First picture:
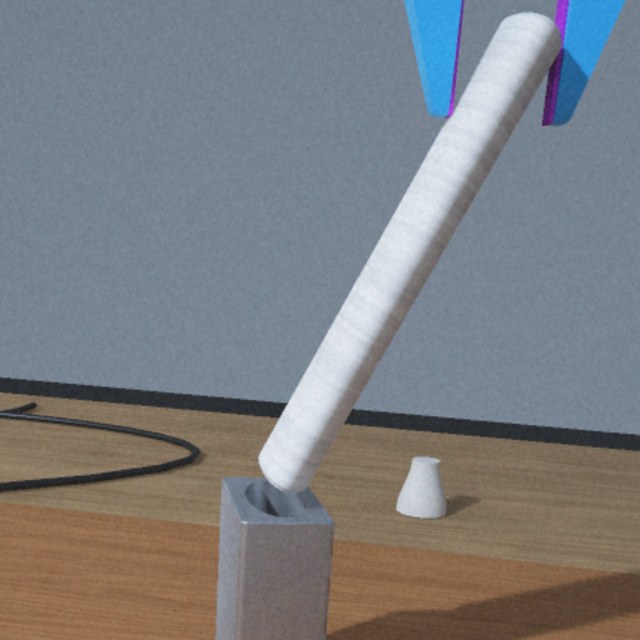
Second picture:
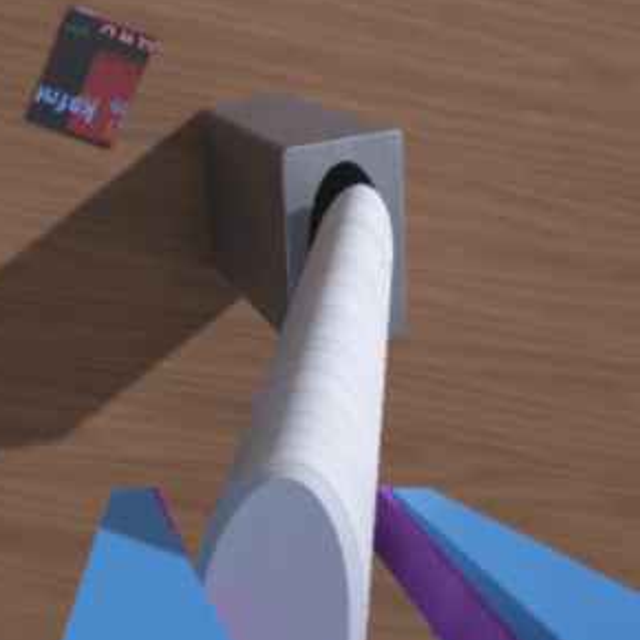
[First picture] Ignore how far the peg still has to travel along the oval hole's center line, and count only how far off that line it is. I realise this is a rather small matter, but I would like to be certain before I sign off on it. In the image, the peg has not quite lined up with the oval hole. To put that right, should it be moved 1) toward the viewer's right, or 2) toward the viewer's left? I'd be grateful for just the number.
2
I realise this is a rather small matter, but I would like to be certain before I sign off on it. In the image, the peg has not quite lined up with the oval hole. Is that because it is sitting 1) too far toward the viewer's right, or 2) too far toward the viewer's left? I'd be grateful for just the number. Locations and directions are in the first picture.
1
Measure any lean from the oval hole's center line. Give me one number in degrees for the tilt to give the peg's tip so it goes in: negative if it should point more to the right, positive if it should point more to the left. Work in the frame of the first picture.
-25.5°
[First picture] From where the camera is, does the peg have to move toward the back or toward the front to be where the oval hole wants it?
front
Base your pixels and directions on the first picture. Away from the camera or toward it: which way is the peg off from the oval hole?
away
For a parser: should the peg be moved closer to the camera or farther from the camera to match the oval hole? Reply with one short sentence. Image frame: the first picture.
It should be moved closer to the camera.
